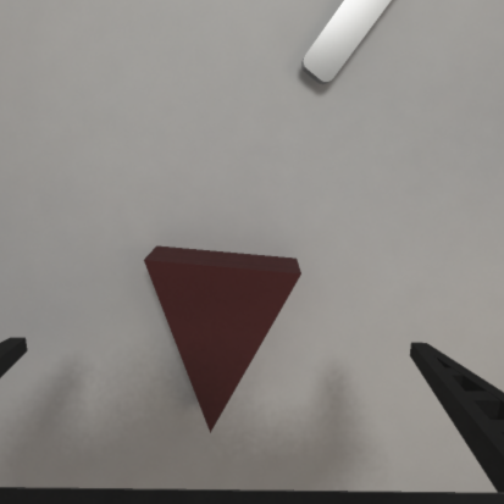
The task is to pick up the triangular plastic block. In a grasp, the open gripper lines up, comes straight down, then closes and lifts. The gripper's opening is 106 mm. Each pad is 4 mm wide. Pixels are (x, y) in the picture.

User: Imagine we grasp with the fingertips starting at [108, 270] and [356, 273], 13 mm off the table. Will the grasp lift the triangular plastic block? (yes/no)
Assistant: yes
